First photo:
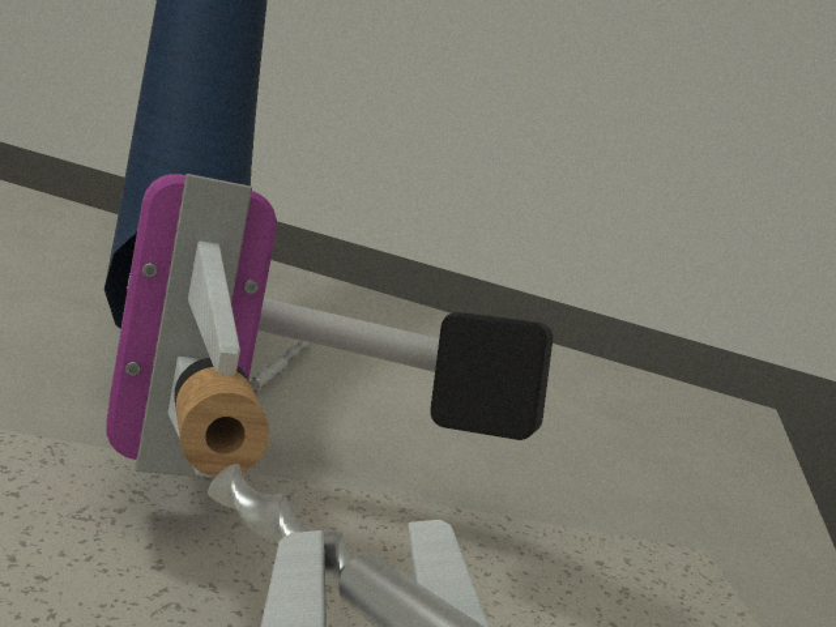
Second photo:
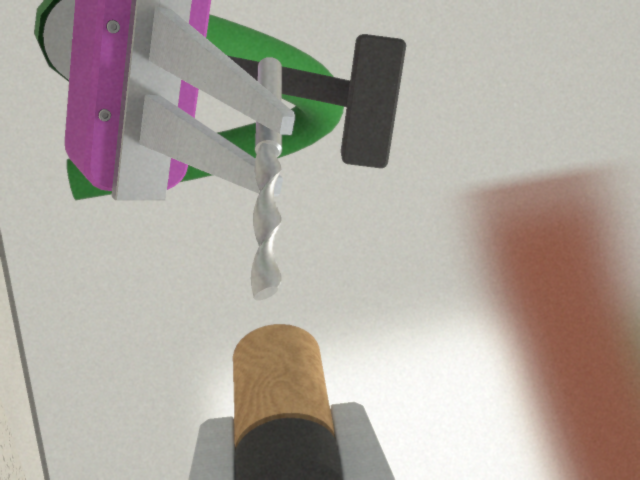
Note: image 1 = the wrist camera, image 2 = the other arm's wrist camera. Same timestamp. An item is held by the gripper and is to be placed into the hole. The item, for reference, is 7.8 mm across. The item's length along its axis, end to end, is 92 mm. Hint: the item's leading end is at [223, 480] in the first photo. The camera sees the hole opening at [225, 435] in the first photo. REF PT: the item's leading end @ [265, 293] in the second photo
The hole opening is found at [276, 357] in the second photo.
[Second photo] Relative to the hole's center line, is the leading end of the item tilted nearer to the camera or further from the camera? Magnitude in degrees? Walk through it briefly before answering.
Leading end at [265, 293]
50 mm back along its center line: [268, 153]
If it were straight, that would be at [256, 191]
The difference has a component of 40.8 px nearer to the camera
At about 2.94 px/mm, that's 40.8 / 2.94 = 13.9 mm
Its back end leans asin(13.9 / 50) = 16° that way, so its leading end points further from the camera
Final answer: further, 16°

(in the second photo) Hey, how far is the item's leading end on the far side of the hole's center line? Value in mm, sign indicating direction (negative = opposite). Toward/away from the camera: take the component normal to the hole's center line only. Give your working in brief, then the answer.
The second photo: leading end at [265, 293], hole at [276, 357]
The first photo: leading end at [223, 480], hole at [225, 435]
Let g be the gap along the axis, d the offset away from the second photo's camera, and s the offset to the right in the second photo
s ≈ -1.1 mm
In the second photo it looks 15.7 mm out along the axis: 0.69 g - 0.72 d = 15.7
In the first photo it looks -2.6 mm across the axis (right is positive): -0.9 d + 0.43 s = -2.6
Solving: g = 25.2 mm, d = 2.4 mm
Final answer: 2.4
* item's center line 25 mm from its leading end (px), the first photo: [281, 521]
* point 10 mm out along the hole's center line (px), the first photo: [229, 450]
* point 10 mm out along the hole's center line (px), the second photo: [273, 326]
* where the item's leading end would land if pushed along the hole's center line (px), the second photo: [272, 365]
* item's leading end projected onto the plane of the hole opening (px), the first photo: [213, 439]
